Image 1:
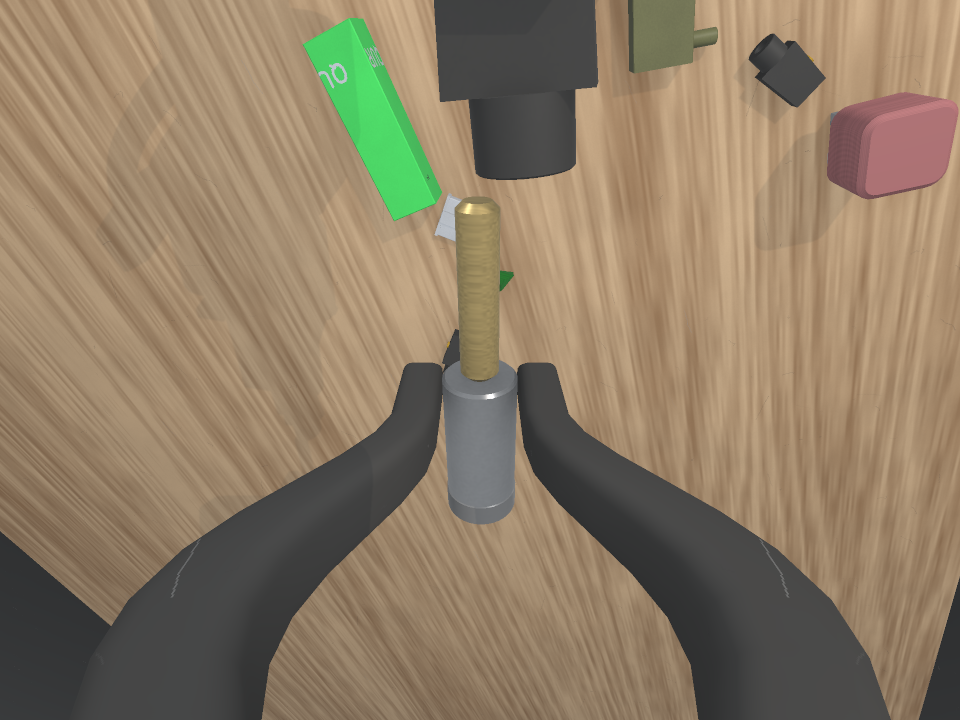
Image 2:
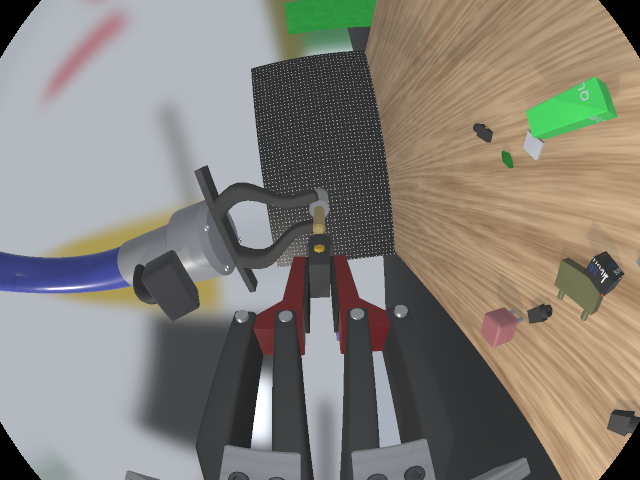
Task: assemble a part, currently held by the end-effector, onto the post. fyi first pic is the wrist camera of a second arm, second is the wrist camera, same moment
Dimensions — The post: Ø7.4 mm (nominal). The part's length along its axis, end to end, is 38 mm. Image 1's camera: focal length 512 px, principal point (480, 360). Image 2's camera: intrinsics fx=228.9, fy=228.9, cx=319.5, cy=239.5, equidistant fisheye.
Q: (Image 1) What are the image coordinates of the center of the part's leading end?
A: (525, 169)
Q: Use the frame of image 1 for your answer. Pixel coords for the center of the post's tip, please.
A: (477, 200)
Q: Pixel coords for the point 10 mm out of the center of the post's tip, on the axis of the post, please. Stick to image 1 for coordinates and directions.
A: (476, 131)
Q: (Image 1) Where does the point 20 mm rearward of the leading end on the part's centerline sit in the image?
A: (517, 10)
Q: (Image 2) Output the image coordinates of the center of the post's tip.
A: (319, 230)
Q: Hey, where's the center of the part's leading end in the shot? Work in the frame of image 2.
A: (320, 245)
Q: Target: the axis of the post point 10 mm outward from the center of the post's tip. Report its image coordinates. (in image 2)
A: (319, 238)
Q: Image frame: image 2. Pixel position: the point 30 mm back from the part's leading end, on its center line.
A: (319, 272)
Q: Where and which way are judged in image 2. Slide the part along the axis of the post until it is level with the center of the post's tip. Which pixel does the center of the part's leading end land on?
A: (320, 241)
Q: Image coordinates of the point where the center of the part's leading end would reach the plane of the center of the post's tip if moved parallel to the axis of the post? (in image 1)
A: (524, 201)
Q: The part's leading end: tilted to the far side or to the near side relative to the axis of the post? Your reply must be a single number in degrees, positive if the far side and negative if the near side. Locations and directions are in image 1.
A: -0.7
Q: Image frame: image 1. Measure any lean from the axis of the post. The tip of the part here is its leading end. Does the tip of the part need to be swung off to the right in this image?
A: No.
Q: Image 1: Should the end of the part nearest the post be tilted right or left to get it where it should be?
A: left
